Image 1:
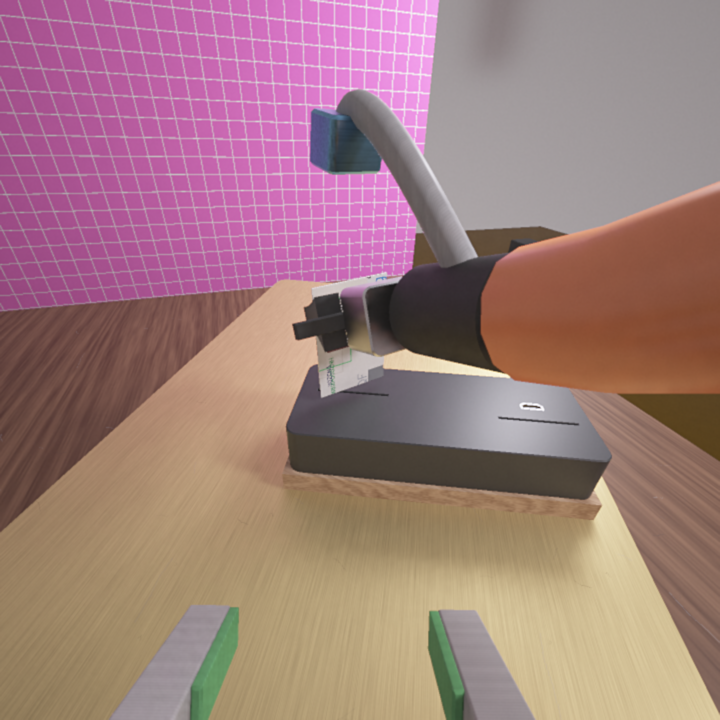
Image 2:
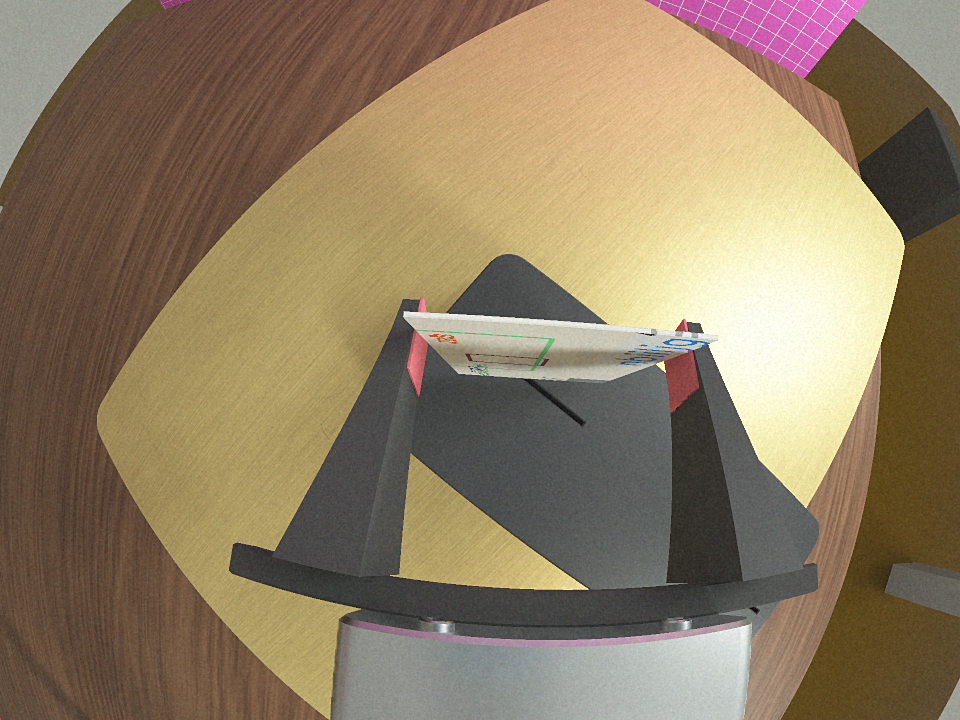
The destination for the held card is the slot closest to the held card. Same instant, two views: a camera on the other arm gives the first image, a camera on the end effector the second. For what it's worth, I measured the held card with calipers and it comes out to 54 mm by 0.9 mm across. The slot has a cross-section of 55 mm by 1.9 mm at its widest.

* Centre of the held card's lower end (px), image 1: [353, 386]
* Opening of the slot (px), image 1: [352, 392]
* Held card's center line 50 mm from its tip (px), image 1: [351, 329]
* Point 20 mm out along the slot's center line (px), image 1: [353, 371]
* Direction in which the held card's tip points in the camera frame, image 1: [0.01, 0.83, 0.56]
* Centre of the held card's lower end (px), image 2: [531, 377]
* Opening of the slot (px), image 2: [528, 379]
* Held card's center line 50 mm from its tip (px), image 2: [546, 357]
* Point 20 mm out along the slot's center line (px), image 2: [534, 373]
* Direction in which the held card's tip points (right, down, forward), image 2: [0.05, 0.14, 0.99]
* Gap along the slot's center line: 5.6 mm
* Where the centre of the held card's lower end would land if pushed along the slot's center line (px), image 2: [529, 379]
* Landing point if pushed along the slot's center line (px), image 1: [353, 392]

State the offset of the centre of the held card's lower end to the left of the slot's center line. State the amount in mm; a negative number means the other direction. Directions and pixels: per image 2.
-0.5

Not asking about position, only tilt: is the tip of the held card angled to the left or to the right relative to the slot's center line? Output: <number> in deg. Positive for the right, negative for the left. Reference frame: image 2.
3

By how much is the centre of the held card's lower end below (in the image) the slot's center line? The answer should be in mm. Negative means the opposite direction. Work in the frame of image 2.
-0.1

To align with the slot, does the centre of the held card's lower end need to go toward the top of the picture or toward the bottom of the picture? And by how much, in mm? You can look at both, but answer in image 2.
Down, 0.1 mm

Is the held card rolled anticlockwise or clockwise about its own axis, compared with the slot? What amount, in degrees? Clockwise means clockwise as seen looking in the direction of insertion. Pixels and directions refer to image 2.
Anticlockwise, 35°

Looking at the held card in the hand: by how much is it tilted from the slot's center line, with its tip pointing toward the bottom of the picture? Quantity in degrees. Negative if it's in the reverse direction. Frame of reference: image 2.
-1
